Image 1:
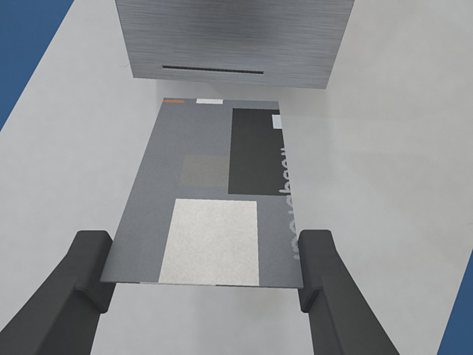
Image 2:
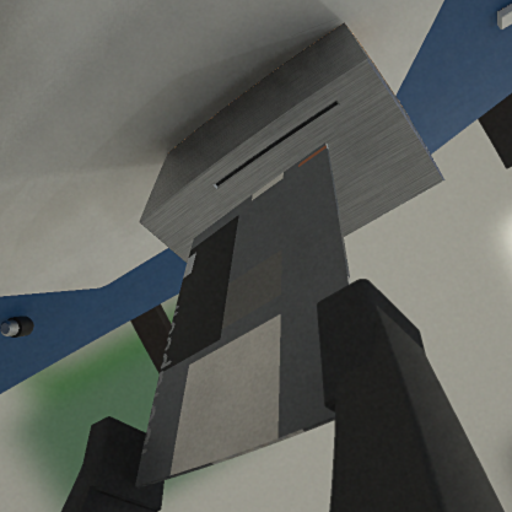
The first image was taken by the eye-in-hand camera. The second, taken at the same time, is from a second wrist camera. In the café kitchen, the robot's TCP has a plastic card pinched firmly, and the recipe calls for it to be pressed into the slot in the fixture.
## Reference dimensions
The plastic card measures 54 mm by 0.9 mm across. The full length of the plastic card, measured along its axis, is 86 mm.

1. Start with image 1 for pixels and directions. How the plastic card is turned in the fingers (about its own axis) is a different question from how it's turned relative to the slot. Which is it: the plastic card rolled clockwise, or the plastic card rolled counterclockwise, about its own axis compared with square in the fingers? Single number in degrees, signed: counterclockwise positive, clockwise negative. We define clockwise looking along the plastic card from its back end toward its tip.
-1
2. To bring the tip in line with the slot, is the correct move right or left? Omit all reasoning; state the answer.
left
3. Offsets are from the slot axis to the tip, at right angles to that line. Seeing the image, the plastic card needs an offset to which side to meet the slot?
The left
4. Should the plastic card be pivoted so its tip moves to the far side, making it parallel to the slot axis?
yes
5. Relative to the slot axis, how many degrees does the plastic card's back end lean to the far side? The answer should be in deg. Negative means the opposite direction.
2
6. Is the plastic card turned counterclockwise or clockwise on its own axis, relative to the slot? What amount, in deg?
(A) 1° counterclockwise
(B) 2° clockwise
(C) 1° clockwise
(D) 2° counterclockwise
D
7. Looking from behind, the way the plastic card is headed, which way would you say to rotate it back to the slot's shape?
Clockwise.
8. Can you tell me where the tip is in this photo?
(221, 100)
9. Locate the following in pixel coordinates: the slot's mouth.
(213, 70)
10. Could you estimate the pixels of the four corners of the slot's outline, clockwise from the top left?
(164, 66), (261, 72), (261, 74), (164, 68)
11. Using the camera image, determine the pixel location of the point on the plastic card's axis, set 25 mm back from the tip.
(217, 134)
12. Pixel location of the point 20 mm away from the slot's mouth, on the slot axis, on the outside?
(210, 89)
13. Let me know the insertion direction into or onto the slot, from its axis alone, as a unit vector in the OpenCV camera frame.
[0.01, -0.73, 0.68]
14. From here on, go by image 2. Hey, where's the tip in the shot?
(255, 193)
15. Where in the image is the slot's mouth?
(273, 146)
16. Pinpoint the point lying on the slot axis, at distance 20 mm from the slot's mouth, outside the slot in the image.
(272, 174)
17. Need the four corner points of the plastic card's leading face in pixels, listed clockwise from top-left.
(196, 235), (321, 144), (323, 147), (198, 237)
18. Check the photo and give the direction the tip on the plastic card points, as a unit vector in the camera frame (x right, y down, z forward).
[0.02, -0.66, 0.75]
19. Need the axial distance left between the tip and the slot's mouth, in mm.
27.4
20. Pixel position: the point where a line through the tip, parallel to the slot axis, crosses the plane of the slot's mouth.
(259, 152)
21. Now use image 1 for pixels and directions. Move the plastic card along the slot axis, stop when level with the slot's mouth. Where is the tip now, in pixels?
(223, 72)
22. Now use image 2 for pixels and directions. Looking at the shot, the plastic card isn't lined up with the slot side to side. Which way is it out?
Left
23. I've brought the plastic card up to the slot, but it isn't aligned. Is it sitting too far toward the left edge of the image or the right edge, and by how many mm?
The left edge, 4.9 mm
